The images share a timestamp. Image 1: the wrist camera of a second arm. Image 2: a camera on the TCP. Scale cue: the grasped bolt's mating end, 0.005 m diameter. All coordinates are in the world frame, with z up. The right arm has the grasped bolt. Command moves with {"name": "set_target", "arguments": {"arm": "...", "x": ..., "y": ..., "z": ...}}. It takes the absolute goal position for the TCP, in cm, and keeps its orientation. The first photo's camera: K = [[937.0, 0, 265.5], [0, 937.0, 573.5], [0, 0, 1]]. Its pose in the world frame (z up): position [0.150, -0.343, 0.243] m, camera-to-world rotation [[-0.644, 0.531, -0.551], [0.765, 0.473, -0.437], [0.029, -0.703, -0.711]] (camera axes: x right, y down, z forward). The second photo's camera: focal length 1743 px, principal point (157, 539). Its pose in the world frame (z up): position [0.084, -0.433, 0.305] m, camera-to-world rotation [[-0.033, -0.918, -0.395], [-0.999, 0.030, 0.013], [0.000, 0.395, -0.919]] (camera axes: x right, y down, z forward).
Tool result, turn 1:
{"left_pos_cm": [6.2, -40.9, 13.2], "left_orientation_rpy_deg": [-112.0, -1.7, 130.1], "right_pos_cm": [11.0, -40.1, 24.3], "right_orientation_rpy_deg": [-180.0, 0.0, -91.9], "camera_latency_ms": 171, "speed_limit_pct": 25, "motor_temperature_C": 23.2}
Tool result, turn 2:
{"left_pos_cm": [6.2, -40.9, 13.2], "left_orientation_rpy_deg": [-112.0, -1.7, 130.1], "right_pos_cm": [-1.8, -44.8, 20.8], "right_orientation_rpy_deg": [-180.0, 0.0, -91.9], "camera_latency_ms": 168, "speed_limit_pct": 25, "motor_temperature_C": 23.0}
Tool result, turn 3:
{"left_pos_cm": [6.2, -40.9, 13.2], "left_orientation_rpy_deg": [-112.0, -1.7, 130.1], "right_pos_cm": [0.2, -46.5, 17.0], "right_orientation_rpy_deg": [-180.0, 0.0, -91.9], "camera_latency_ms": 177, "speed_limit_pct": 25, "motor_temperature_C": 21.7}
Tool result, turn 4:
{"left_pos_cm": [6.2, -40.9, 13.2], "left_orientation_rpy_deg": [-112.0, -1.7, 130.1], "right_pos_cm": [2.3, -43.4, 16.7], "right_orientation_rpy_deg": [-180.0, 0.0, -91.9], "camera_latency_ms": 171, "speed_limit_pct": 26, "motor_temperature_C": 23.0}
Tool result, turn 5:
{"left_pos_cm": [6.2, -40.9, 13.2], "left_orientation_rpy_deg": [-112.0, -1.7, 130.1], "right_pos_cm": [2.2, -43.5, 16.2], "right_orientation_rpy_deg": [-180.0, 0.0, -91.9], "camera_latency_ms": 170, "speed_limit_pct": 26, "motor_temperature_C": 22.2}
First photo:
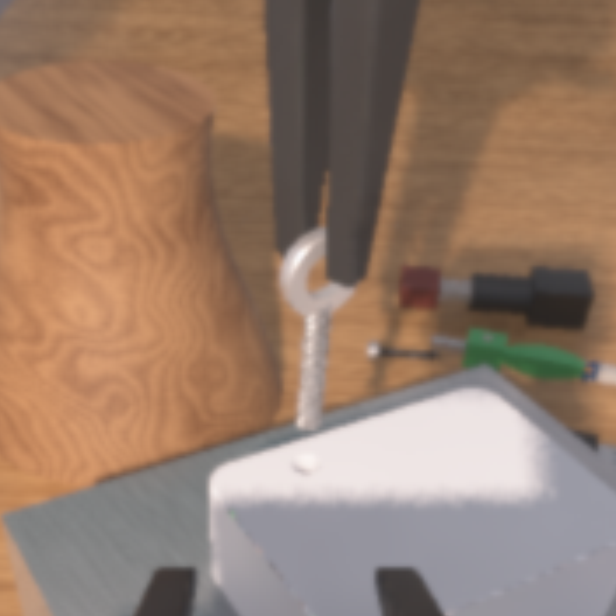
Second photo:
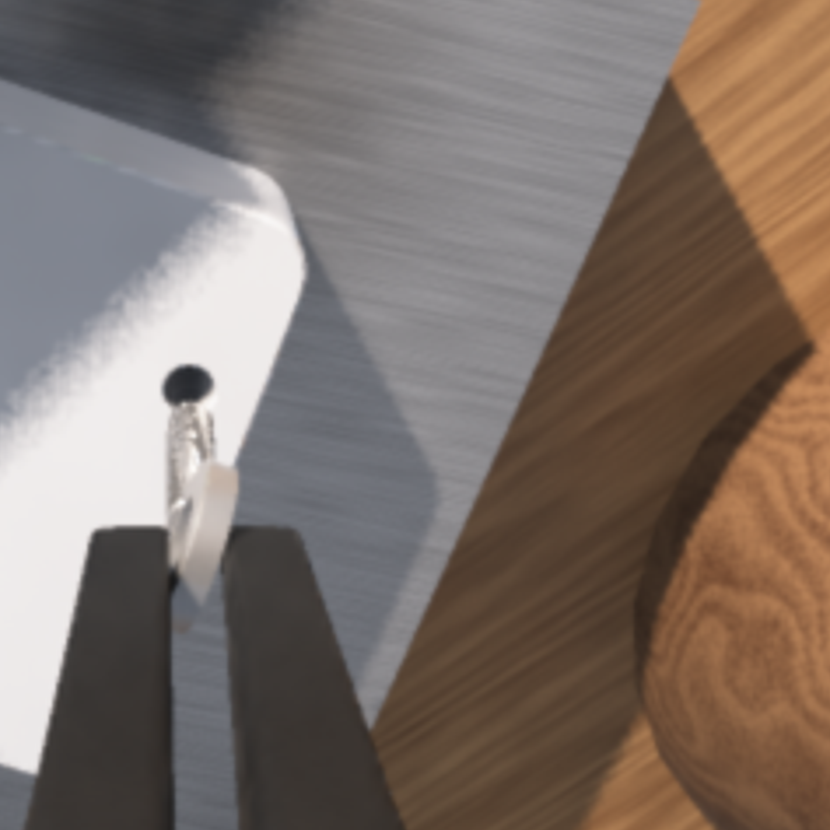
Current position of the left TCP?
[6.2, -40.9, 13.2]

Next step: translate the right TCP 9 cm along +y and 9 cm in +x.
{"name": "set_target", "arguments": {"arm": "right", "x": 11.2, "y": -34.5, "z": 16.2}}

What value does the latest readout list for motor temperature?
22.2 C

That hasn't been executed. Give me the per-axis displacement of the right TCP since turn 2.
[4.0, 1.3, -4.6]

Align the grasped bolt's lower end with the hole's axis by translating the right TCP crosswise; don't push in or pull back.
{"name": "set_target", "arguments": {"arm": "right", "x": 2.2, "y": -43.5, "z": 16.2}}
